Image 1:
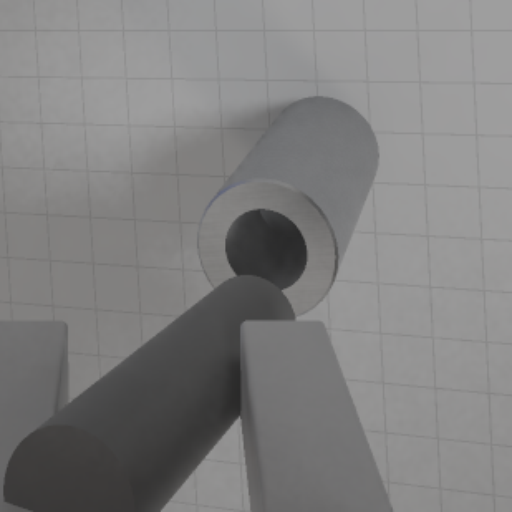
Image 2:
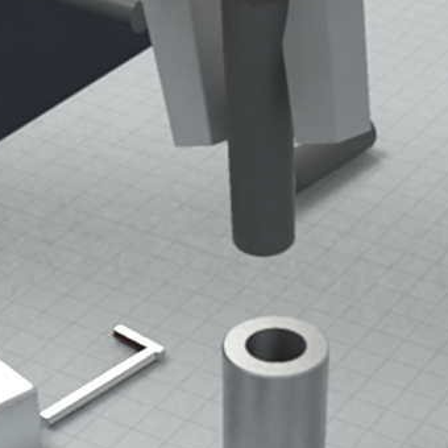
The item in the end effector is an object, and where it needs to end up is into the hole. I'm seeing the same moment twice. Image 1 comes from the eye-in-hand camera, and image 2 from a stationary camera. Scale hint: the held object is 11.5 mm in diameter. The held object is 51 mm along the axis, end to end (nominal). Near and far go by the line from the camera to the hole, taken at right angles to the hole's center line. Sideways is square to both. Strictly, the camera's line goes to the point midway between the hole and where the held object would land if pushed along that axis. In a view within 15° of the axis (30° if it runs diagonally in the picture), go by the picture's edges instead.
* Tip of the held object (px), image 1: [250, 324]
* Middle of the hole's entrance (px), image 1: [265, 250]
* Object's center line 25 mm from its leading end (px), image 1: [179, 392]
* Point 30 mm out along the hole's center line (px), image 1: [210, 347]
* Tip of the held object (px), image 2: [263, 236]
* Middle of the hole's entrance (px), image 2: [275, 345]
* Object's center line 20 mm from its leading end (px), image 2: [261, 146]
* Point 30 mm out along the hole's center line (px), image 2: [278, 206]
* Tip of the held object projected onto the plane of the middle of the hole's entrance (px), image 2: [262, 339]
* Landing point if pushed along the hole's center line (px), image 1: [287, 253]

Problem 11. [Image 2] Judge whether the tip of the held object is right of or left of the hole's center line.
Left

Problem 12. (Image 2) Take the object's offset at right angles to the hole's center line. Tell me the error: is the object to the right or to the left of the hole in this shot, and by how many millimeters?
To the left, 2.5 millimeters

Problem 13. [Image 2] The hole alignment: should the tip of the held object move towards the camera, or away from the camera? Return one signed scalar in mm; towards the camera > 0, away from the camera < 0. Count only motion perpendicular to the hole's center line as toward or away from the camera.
1.8

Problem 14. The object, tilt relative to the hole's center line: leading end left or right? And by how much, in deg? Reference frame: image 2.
2 deg right

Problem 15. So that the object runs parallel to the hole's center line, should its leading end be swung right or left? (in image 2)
Left

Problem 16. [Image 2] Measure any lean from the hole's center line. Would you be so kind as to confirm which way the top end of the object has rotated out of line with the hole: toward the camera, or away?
Toward

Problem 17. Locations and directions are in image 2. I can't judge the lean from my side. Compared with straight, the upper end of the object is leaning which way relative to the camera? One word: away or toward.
toward
